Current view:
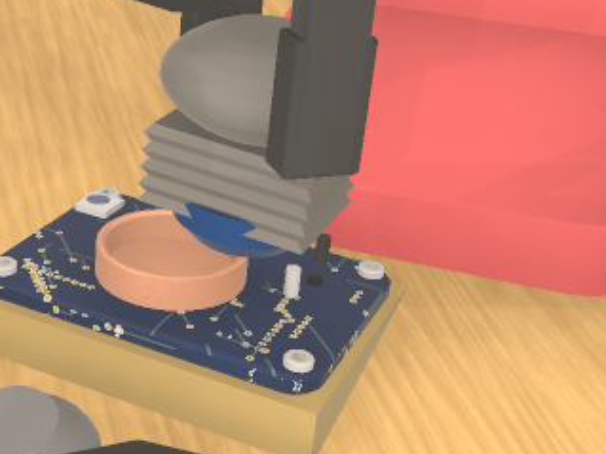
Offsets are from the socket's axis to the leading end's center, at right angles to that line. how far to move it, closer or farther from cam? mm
farther, 25.0 mm
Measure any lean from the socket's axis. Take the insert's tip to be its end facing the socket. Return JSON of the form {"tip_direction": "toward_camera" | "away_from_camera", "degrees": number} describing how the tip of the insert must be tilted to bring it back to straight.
{"tip_direction": "toward_camera", "degrees": 2}
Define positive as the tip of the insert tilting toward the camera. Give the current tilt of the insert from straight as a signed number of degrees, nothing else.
-2
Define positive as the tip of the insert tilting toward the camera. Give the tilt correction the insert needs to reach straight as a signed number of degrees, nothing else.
2
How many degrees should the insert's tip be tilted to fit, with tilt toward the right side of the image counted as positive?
2°
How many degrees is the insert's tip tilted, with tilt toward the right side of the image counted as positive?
-2°
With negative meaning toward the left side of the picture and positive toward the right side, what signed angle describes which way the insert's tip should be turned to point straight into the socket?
+2°
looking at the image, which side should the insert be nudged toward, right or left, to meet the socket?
left
